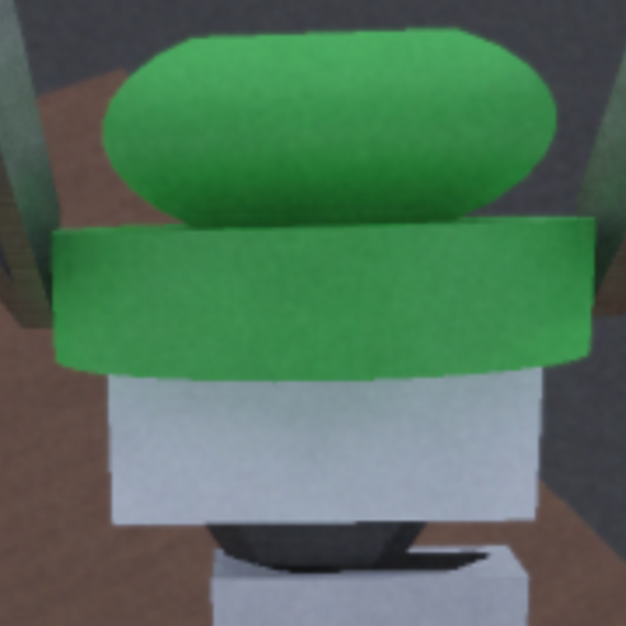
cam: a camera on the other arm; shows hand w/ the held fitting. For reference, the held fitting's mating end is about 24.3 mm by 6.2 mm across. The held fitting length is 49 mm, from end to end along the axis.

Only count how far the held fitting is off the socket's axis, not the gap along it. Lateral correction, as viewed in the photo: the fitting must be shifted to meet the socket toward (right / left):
Right
